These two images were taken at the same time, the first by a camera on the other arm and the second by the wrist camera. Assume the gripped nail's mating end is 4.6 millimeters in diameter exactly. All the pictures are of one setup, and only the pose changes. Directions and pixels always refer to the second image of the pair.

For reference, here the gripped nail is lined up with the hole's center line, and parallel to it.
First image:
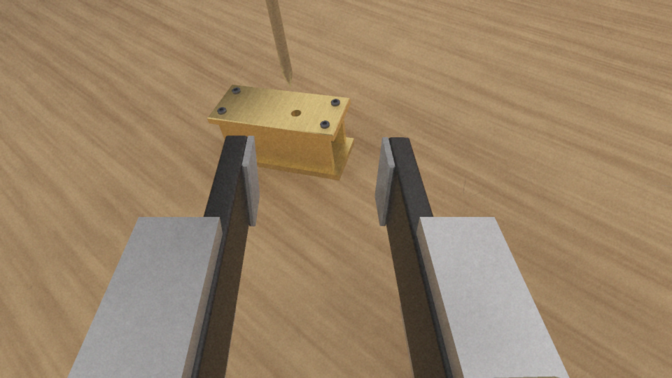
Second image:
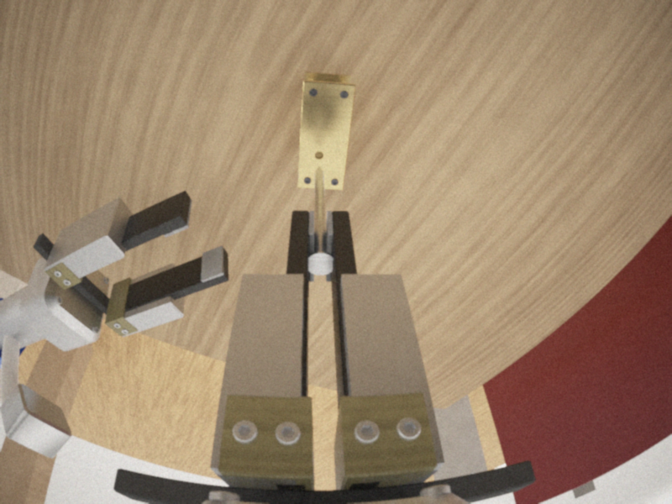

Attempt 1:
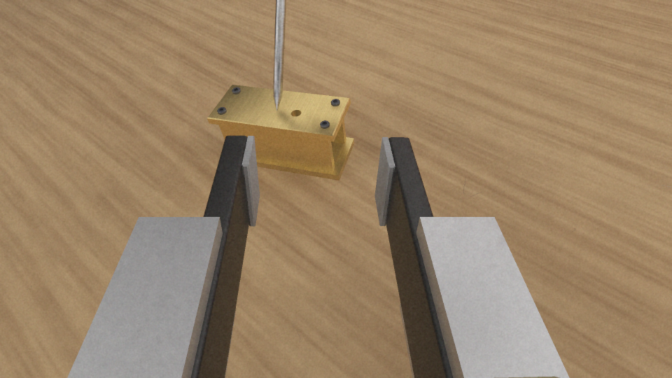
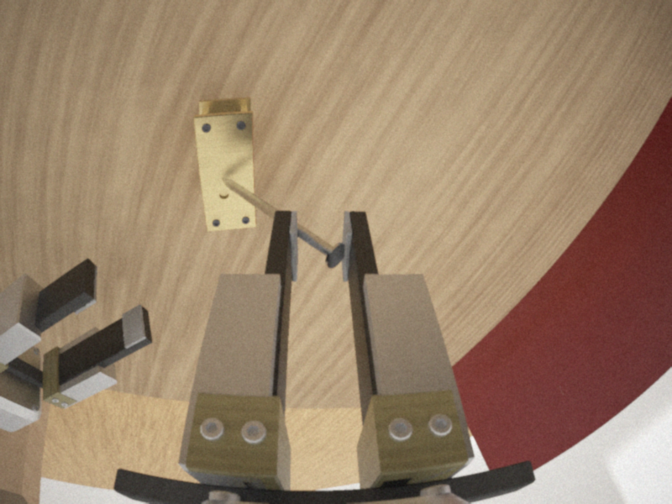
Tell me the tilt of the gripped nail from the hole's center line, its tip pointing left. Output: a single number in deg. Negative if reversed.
32
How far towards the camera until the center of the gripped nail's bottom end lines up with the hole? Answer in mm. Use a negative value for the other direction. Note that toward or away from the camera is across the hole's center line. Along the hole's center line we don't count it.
-10
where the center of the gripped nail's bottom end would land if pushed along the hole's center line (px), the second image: (222, 178)

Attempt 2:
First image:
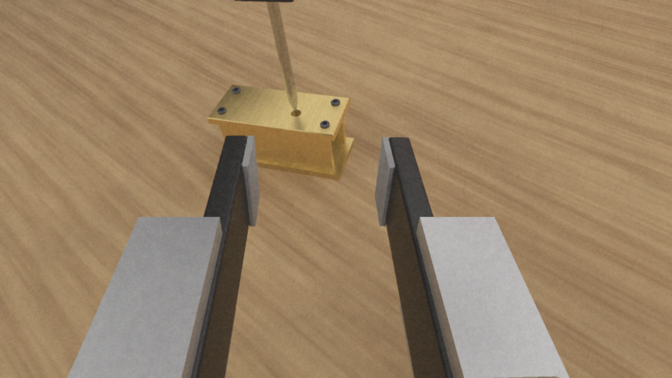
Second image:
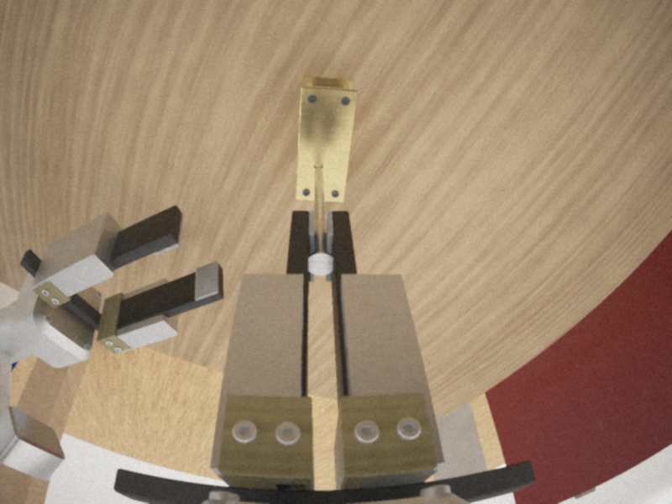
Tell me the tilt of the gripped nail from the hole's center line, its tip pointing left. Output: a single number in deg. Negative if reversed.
0
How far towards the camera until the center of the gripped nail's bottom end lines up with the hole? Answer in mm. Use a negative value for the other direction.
0
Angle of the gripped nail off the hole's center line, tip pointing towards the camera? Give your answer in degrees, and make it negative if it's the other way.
0
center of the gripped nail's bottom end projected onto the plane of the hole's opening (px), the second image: (318, 165)

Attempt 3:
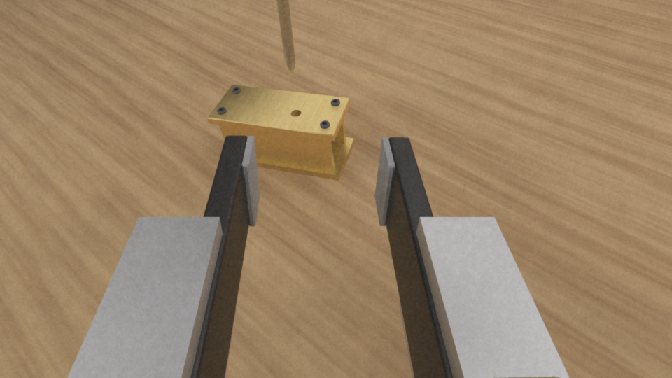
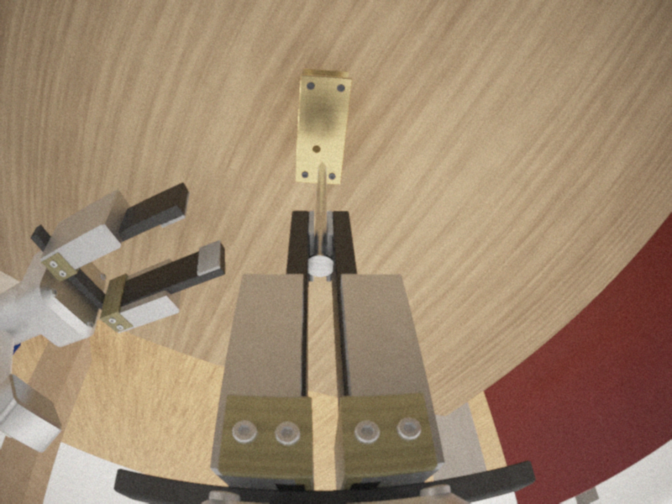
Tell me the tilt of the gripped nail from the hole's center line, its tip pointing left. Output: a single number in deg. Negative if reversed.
-2
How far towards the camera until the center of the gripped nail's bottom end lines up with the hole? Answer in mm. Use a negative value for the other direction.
0
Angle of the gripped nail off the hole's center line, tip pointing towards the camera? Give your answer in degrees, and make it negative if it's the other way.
5
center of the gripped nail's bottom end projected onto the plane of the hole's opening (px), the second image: (322, 149)
